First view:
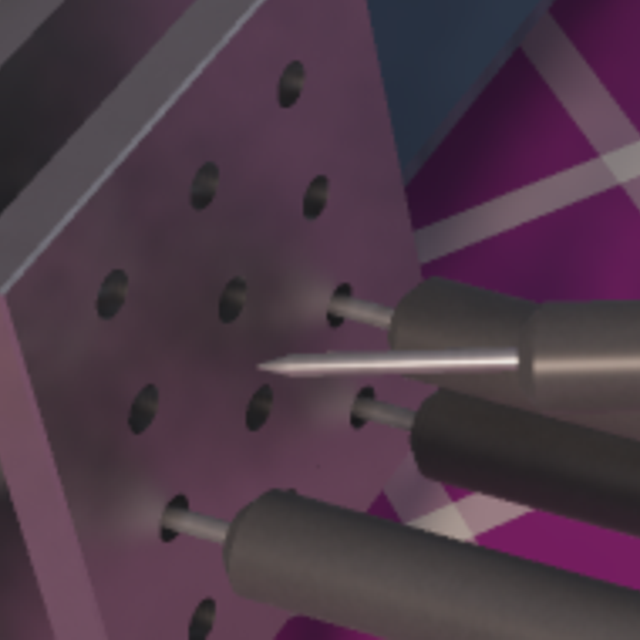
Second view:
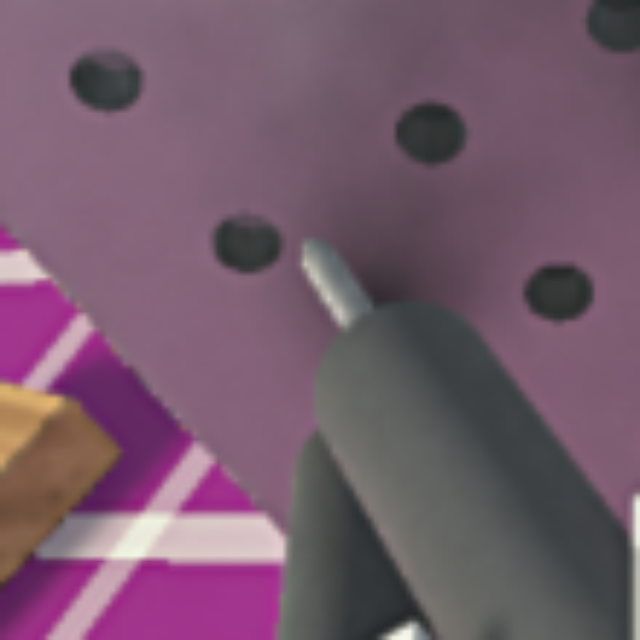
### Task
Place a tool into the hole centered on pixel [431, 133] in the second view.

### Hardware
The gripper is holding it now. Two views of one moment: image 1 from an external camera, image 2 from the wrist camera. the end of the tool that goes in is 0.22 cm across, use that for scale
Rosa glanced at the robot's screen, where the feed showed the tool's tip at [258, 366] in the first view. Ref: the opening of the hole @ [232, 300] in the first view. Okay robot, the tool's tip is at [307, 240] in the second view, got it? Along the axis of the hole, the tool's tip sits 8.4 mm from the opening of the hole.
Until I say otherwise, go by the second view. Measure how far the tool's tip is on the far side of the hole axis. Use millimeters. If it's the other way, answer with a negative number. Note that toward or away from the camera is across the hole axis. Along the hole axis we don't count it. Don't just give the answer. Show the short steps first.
The second view: tip at [307, 240], hole at [431, 133]
The first view: tip at [258, 366], hole at [232, 300]
Let g be the gap along the axis, d the offset away from the second view's camera, and s the offset to the right in the second view
s ≈ -7.5 mm
In the second view it looks 7.3 mm out along the axis: 0.5 g + 0.87 d + 0.03 s = 7.3
In the first view it looks 4.2 mm out along the axis: 0.88 g + 0.1 d + 0.47 s = 4.2
Solving: g = 8.3 mm, d = 3.9 mm
So: 3.9

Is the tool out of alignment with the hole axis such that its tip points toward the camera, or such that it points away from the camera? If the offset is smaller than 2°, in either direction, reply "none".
away

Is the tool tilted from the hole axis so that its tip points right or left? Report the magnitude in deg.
left, 14°

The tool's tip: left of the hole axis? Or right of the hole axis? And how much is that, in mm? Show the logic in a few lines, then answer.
Tip at [307, 240], hole at [431, 133]
Gap along the axis ≈ 8.4 mm
Pushed straight in, it lands at [314, 175]
Its miss has a component of 113.3 px left
Scale that way ≈ 15.04 px/mm
Offset = 113.3 / 15.04 = 7.5 mm
So: left, 7.5 mm
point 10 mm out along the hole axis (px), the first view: [323, 324]
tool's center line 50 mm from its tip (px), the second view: [508, 546]
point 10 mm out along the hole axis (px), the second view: [427, 211]
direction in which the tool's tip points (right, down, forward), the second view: [-0.32, -0.30, 0.90]
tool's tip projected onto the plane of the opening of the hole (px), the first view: [181, 345]

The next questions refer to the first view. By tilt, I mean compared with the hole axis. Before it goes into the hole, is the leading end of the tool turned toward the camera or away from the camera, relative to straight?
toward

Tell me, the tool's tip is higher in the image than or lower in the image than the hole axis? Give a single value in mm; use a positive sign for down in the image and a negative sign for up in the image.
5.4

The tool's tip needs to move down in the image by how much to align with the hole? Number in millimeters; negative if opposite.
-5.4
